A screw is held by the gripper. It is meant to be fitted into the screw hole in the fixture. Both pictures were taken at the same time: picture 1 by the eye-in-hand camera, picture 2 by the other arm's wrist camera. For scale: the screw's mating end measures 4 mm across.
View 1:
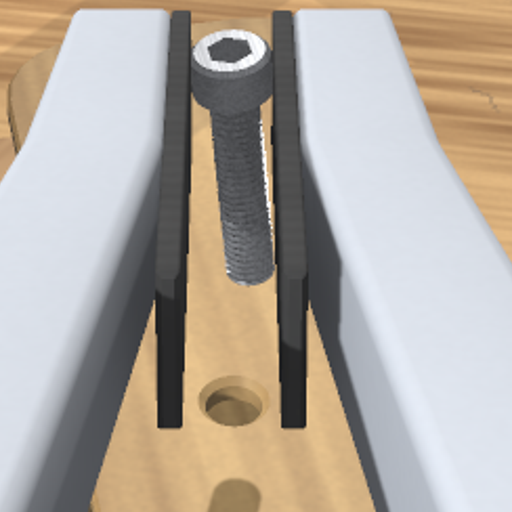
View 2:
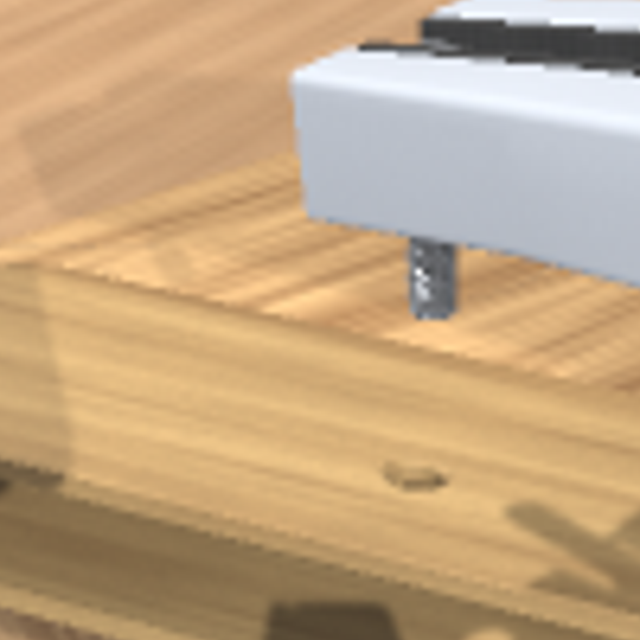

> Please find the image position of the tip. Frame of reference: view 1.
(250, 270)
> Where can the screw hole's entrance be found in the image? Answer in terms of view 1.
(234, 400)
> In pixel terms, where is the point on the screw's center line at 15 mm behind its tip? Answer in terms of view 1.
(236, 119)
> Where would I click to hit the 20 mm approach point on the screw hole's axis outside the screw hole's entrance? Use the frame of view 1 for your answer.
(234, 212)
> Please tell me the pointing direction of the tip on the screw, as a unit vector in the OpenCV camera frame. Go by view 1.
[0.08, 0.85, 0.52]
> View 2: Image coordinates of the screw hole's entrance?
(417, 473)
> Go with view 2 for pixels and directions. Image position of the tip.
(433, 310)
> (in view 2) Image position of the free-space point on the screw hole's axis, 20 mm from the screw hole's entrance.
(426, 245)
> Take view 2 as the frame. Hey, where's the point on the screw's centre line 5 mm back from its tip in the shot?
(432, 253)
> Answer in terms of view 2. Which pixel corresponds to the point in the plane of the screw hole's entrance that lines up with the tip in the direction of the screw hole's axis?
(426, 467)
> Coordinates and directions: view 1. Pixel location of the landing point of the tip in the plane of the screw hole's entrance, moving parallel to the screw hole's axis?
(249, 400)
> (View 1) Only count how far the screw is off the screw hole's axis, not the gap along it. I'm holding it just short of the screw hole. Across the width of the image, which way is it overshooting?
To the right.
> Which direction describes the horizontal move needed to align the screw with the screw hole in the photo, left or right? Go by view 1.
Left
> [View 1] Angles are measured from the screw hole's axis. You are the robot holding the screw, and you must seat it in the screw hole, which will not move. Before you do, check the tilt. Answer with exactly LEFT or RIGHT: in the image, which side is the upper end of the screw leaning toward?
LEFT
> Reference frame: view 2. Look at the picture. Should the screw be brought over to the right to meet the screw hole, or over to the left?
left
